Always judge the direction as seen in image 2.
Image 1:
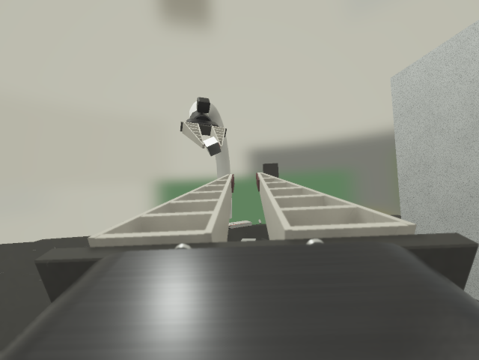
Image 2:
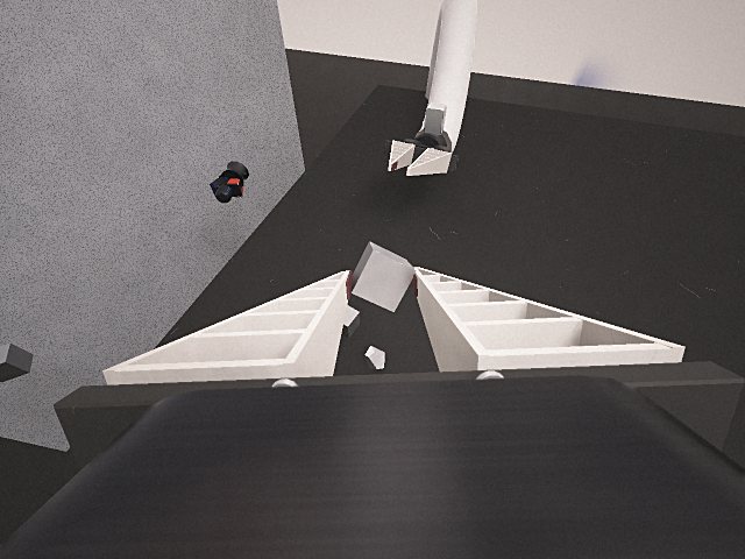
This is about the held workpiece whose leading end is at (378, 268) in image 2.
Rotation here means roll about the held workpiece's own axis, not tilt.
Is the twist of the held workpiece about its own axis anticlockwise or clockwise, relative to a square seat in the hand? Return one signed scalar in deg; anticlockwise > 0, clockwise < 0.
-30
